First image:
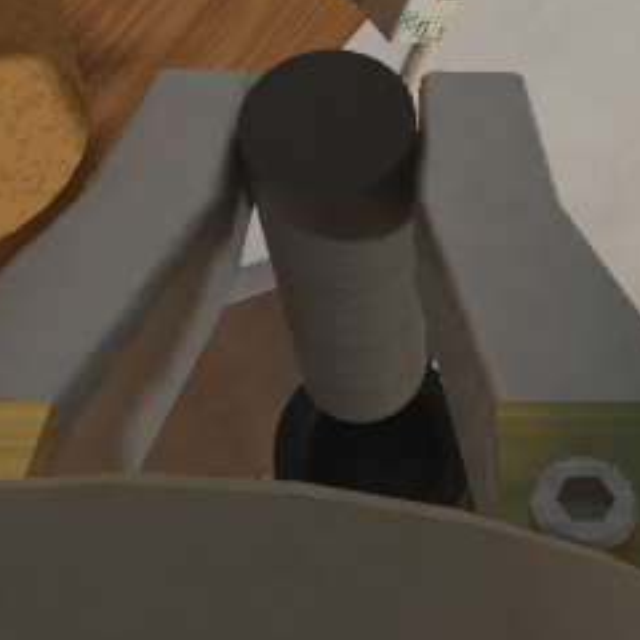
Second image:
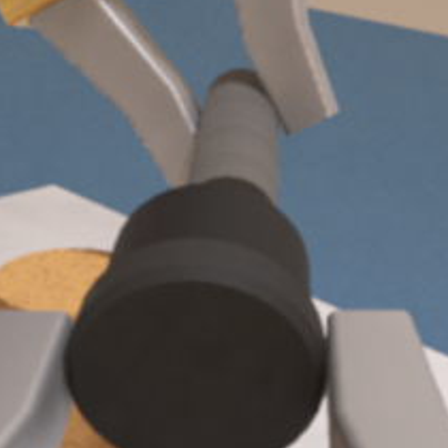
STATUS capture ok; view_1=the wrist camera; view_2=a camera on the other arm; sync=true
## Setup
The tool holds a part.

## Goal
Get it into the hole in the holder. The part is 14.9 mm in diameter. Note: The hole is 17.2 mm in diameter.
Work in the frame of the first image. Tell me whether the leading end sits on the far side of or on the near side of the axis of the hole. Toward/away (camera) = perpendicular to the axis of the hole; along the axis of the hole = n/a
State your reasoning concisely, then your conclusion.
The first image: leading end at (363, 360), hole at (374, 445)
The second image: leading end at (228, 220), hole at (211, 273)
Let g be the gap along the axis, d the offset away from the first image's camera, and s the offset to the right in the first image
s ≈ 0.2 mm
In the first image it looks 9.7 mm out along the axis: 0.33 g + 0.95 d = 9.7
In the second image it looks 8.3 mm out along the axis: 0.52 g - 0.77 d + 0.38 s = 8.3
Solving: g = 20.4 mm, d = 3.1 mm
So: far side

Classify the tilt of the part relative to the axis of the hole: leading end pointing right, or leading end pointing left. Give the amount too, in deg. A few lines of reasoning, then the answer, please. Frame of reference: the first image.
Leading end at (363, 360)
50 mm back along its center line: (327, 121)
If it were straight, that would be at (329, 123)
The difference has a component of 1.8 px left
At about 12.04 px/mm, that's 1.8 / 12.04 = 0.1 mm
Its tail end leans asin(0.1 / 50) = 0° that way
So: 0 degrees
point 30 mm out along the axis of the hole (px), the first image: (361, 353)
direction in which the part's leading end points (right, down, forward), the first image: [-0.01, 0.61, 0.79]
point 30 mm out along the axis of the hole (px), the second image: (224, 177)
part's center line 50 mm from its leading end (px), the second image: (242, 105)
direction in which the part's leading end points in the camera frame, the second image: [0.00, 0.53, -0.85]
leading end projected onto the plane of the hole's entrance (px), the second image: (219, 292)
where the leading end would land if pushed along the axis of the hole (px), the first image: (372, 422)
